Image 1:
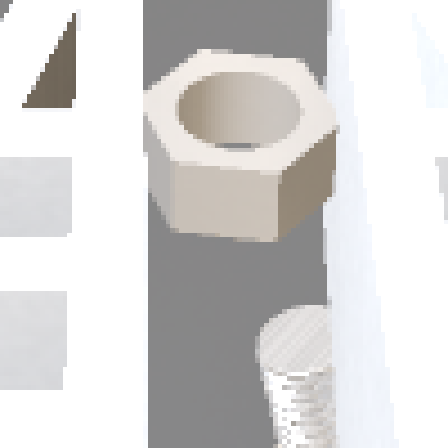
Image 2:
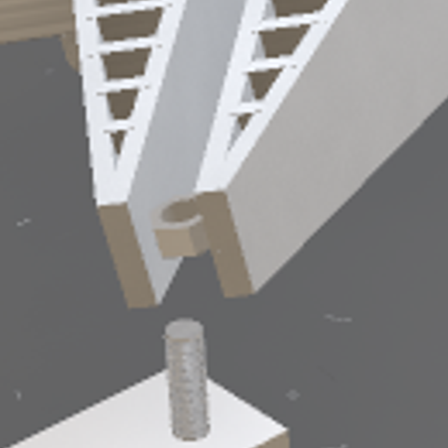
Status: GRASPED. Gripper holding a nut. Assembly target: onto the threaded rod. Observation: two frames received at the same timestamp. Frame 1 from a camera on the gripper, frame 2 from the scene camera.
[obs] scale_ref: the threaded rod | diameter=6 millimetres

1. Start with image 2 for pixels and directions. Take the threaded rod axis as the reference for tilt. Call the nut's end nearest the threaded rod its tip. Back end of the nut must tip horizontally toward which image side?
Right
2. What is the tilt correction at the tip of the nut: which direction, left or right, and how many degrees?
Left, 11°
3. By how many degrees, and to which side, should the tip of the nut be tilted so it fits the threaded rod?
11° to the left
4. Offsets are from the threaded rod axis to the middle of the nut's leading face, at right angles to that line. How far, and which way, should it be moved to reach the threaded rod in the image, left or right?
2.0 mm left
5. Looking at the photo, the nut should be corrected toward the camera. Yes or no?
Yes
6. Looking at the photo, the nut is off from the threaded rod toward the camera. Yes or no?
No
